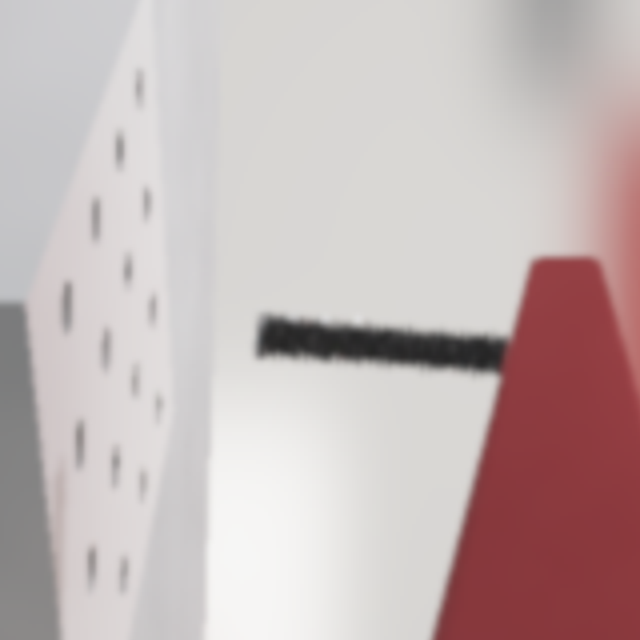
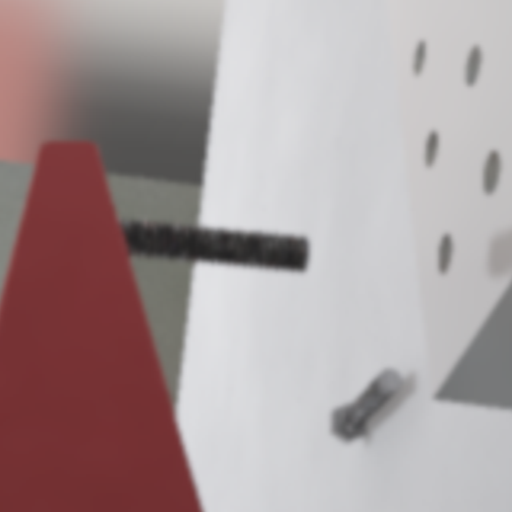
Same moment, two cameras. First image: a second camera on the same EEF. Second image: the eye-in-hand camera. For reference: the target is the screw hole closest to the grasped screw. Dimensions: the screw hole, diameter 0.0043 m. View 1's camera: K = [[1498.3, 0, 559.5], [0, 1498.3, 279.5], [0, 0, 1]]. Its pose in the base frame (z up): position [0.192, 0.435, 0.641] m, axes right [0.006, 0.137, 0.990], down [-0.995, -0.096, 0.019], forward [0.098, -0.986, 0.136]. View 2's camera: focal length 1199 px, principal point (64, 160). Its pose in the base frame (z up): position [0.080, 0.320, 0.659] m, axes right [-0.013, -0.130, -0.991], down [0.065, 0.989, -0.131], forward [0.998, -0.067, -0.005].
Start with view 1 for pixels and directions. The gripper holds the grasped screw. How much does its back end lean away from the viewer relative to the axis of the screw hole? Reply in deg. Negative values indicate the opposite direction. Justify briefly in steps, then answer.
If it were straight, the grasped screw would be seen about 86° from end-on
It's seen about 84° from end-on
Its back end leans 86 - 84 = 2° toward the viewer, so its tip points away from the viewer
=> -2
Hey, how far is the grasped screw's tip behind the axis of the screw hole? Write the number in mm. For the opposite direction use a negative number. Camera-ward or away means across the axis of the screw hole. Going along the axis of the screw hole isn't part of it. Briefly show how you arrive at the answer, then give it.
View 1: tip at (257, 334), screw hole at (67, 307)
View 2: tip at (305, 254), screw hole at (444, 253)
Let g be the gap along the axis, d the offset away from view 1's camera, and s the offset downward in view 1
s ≈ 1.9 mm
In view 1 it looks 13.9 mm out along the axis: 0.98 g + 0.18 d = 13.9
In view 2 it looks 1.9 mm across the axis (down is positive): -1.0 d - 0.1 s = 1.9
Solving: g = 14.6 mm, d = -2.1 mm
=> -2.1
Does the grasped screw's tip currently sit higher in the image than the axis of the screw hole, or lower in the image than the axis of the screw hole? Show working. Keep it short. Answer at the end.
Tip at (257, 334), screw hole at (67, 307)
Gap along the axis ≈ 14.5 mm
Pushed straight in, it lands at (61, 332)
Its miss has a component of 24.7 px toward the bottom of the picture
Scale that way ≈ 13.16 px/mm
Offset = 24.7 / 13.16 = 1.9 mm
=> lower
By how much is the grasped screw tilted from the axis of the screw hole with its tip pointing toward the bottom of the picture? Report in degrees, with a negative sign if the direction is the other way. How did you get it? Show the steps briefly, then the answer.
Tip at (257, 334)
10 mm back along its center line: (388, 346)
If it were straight, that would be at (389, 336)
The difference has a component of 9.5 px toward the bottom of the picture
At about 12.93 px/mm, that's 9.5 / 12.93 = 0.7 mm
Its back end leans asin(0.7 / 10) = 4° that way, so its tip points toward the top of the picture
=> -4
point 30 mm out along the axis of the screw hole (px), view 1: (458, 313)
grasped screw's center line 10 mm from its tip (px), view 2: (206, 245)
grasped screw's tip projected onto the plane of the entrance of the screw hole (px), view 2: (449, 273)
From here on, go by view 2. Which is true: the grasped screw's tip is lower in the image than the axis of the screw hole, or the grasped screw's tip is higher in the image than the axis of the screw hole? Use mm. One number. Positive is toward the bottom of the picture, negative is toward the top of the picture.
+2.0
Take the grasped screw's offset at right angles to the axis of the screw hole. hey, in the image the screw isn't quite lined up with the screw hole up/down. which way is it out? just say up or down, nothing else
down
